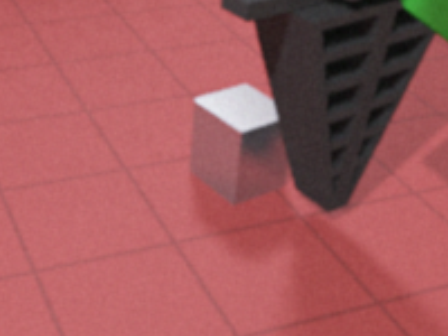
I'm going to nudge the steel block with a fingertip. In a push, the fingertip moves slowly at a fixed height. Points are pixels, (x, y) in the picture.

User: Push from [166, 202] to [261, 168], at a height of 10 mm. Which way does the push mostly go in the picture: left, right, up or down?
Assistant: right

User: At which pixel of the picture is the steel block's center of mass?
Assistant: [240, 143]

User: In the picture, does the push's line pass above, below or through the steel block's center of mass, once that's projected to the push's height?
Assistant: Below it

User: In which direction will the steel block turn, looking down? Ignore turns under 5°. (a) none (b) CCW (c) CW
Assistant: b
